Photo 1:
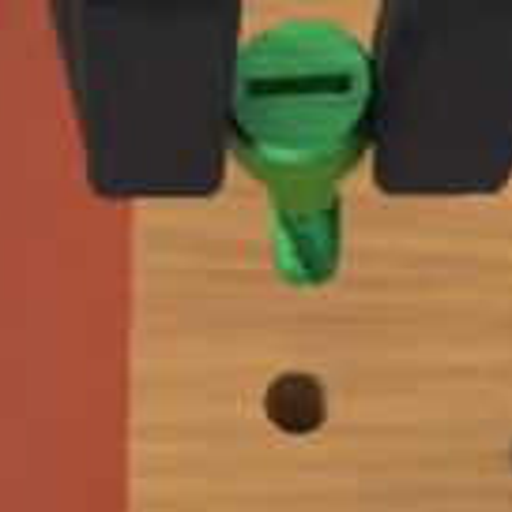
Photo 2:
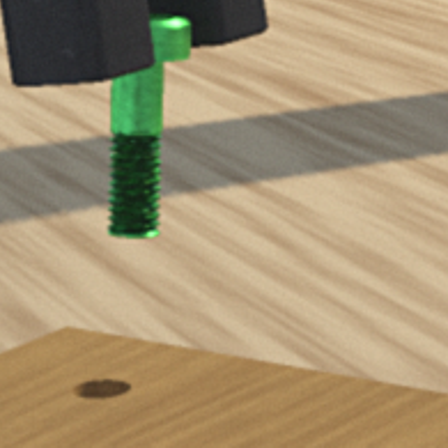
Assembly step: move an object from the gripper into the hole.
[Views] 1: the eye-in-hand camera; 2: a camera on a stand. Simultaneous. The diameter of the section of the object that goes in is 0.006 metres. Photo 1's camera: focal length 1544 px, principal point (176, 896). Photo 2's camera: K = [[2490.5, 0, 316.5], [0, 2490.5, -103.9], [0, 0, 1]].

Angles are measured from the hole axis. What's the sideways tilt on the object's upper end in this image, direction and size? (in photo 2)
Right, 4.4°
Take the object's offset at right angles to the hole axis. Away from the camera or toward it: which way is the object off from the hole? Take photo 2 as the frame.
toward
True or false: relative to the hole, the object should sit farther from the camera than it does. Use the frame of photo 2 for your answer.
True
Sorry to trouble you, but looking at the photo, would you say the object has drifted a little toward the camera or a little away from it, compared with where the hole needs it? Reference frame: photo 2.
toward
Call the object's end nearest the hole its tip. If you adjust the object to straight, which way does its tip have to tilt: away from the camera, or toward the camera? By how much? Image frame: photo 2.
Away from the camera, 5.5 degrees
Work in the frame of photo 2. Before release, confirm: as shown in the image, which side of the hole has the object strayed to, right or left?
Right
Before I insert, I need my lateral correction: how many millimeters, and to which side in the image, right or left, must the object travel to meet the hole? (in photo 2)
4.4 mm, left
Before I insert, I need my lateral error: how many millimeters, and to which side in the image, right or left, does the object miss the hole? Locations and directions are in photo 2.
4.4 mm, right
